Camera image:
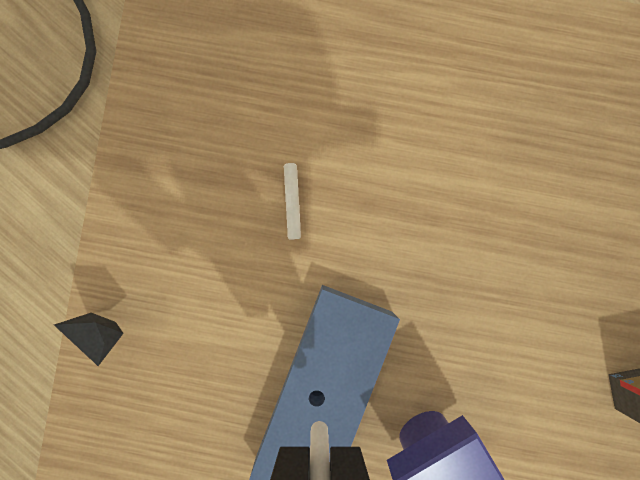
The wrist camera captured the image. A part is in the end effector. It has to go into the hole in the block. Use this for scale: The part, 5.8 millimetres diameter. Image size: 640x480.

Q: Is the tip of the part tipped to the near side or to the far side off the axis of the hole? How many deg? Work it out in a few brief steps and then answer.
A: Tip at (319, 428)
20 mm back along its center line: (319, 469)
If it were straight, that would be at (319, 468)
The difference has a component of 1.3 px to the far side
At about 3.57 px/mm, that's 1.3 / 3.57 = 0.4 mm
Its back end leans asin(0.4 / 20) = 1° that way, so its tip points to the near side
So: near side, 1°
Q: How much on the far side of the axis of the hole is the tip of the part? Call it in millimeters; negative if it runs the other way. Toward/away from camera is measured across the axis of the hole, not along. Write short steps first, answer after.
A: Tip at (319, 428), hole at (316, 398)
Gap along the axis ≈ 21.9 mm
Pushed straight in, it lands at (319, 397)
Its miss has a component of 0.6 px to the near side
Scale that way ≈ 2.48 px/mm
Offset = 0.6 / 2.48 = 0.2 mm
So: -0.2
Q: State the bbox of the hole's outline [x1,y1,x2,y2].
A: [308, 390, 324, 406]
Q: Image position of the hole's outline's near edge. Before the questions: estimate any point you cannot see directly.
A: (316, 390)
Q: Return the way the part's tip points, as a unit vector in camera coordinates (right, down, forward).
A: [-0.01, -0.02, 1.00]
